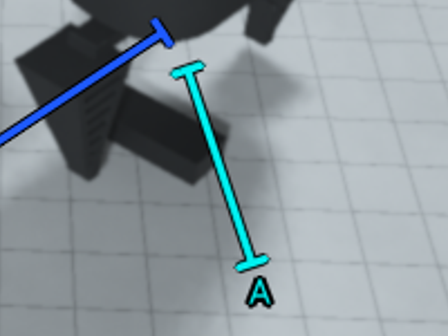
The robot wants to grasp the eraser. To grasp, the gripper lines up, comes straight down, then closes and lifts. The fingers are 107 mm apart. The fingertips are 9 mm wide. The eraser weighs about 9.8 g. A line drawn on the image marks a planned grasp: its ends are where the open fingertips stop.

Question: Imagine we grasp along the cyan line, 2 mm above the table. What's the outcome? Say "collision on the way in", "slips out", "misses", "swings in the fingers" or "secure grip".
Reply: slips out
